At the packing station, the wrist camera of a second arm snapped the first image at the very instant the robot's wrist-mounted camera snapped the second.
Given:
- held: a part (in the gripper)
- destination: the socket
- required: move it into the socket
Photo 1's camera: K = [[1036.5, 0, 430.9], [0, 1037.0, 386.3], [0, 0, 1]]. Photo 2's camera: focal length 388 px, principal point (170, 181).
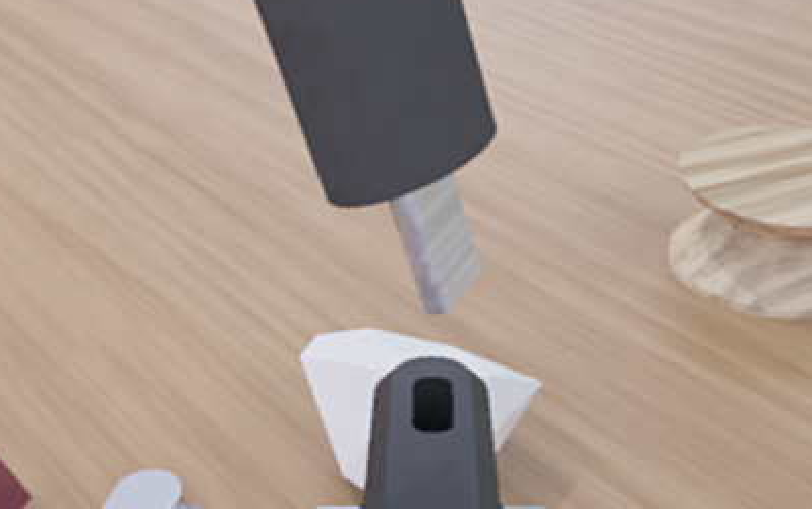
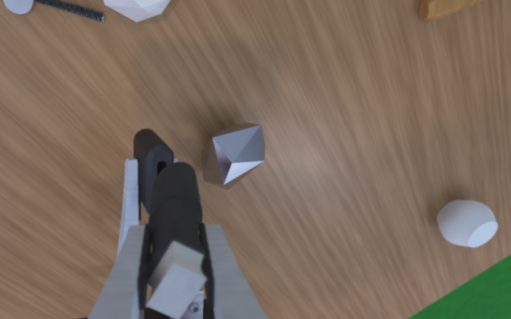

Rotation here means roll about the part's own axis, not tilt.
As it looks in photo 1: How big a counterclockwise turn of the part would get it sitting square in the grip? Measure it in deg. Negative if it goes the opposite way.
30
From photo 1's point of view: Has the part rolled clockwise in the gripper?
Yes
